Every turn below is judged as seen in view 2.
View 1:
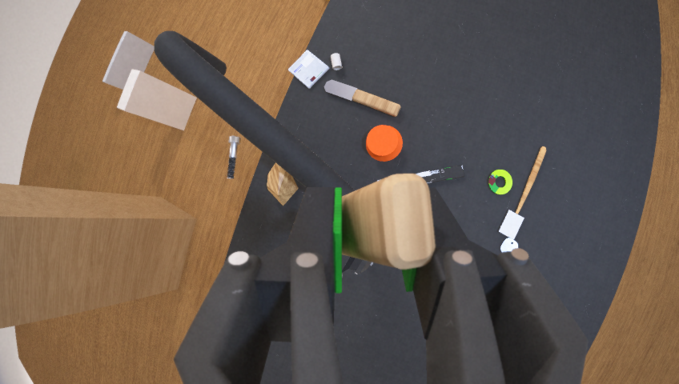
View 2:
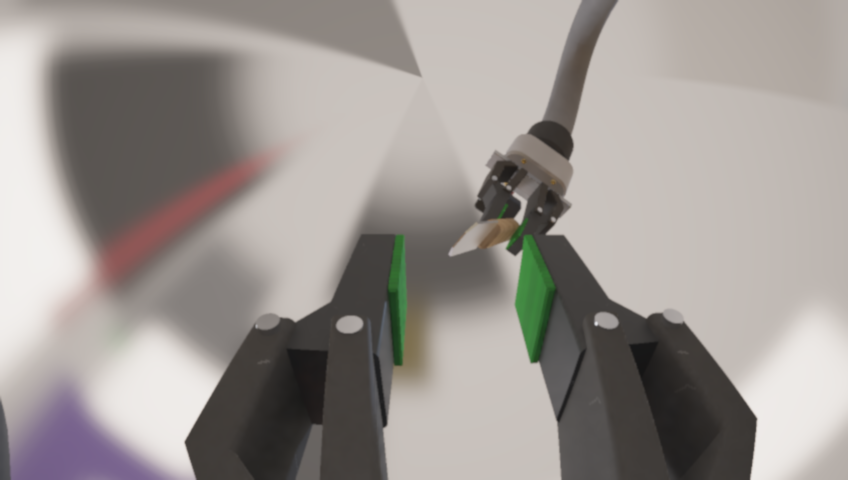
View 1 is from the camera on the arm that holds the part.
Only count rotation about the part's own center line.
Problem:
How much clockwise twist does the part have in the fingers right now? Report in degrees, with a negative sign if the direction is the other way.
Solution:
6
